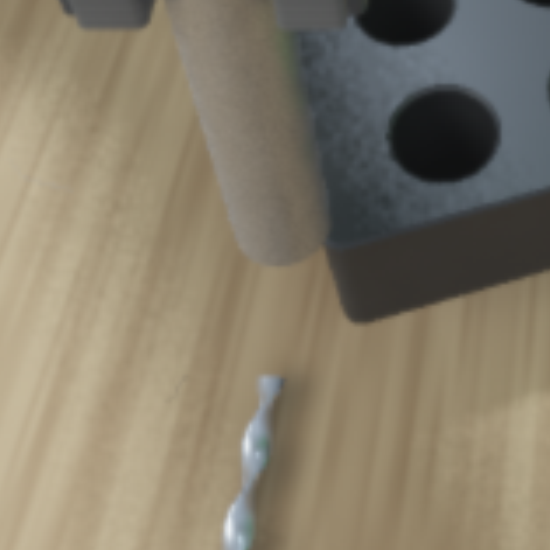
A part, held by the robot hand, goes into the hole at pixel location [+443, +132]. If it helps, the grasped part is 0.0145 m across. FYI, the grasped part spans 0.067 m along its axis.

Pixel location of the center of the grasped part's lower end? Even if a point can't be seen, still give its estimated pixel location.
(284,229)
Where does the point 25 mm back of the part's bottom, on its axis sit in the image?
(262,136)
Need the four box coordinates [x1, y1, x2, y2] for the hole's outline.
[391, 87, 496, 179]
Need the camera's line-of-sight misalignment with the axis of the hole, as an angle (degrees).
31
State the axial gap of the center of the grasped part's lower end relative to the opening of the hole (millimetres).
8.0
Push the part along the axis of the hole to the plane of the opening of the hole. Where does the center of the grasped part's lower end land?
(292,253)
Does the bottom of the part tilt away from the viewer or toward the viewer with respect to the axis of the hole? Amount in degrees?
3° toward
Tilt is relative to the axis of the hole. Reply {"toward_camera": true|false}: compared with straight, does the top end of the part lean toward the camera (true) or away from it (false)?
{"toward_camera": false}
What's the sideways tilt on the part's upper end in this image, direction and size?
Right, 2°
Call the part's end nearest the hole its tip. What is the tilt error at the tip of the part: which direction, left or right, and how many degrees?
Left, 2°
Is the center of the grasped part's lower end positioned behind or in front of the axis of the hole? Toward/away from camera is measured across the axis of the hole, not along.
In front
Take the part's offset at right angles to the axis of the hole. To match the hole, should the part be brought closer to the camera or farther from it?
Farther
